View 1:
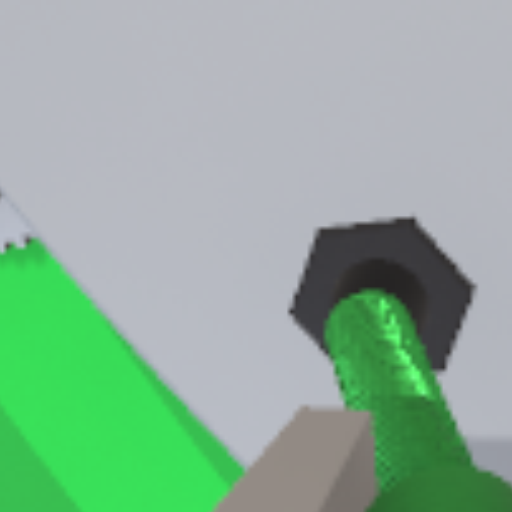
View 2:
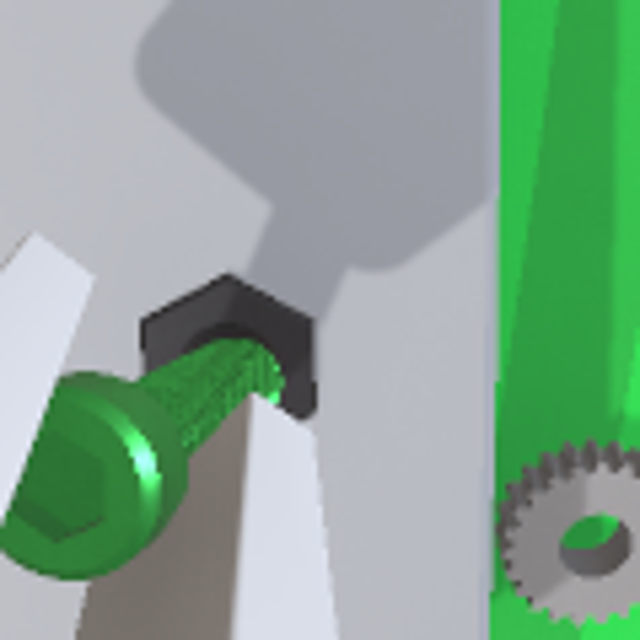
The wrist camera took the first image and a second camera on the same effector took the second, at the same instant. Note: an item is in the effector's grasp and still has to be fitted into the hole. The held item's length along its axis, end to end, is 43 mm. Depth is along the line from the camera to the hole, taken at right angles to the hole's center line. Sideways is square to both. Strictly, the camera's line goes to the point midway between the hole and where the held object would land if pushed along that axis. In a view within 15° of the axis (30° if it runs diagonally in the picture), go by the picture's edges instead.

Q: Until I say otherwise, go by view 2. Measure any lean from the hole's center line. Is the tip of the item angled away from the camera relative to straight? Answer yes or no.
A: yes
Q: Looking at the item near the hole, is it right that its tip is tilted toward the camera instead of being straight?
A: No
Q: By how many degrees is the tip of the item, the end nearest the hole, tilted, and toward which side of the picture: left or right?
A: 13° to the right
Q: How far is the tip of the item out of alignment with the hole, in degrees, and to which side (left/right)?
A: 13 degrees, right
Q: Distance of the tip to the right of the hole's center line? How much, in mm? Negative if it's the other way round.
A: +1.0
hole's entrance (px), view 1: (380, 304)
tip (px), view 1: (368, 329)
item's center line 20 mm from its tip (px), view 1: (404, 433)
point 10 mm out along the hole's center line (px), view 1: (364, 348)
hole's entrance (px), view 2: (227, 370)
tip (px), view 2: (238, 380)
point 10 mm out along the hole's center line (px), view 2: (221, 411)
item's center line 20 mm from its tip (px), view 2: (169, 421)
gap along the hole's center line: 3.6 mm
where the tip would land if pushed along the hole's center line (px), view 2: (240, 366)
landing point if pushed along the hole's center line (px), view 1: (374, 314)
